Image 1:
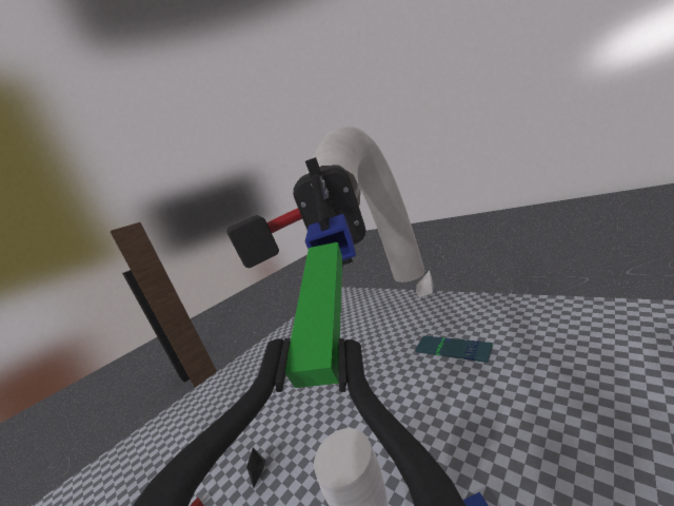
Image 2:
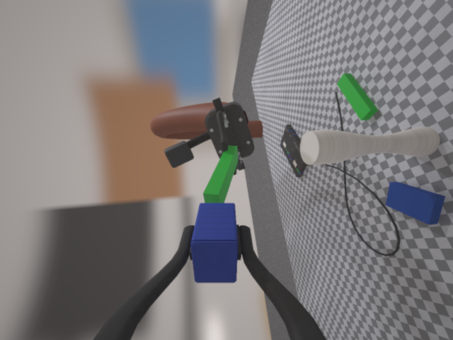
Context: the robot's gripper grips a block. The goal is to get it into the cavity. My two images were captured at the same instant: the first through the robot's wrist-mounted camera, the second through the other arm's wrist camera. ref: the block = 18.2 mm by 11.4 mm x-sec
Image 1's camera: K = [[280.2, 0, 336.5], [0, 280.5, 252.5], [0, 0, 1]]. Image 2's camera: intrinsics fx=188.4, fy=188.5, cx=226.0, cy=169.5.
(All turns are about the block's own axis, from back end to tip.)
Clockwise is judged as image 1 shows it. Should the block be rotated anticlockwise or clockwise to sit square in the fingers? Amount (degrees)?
Clockwise, 16 deg
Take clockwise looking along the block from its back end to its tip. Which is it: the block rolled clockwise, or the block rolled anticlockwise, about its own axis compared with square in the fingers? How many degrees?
Anticlockwise, 16 deg
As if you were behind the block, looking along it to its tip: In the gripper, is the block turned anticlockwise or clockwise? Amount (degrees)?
Anticlockwise, 16 deg
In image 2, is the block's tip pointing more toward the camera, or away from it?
Toward
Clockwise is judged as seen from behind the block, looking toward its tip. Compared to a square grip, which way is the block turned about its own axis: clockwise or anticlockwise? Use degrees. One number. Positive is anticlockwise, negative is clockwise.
16
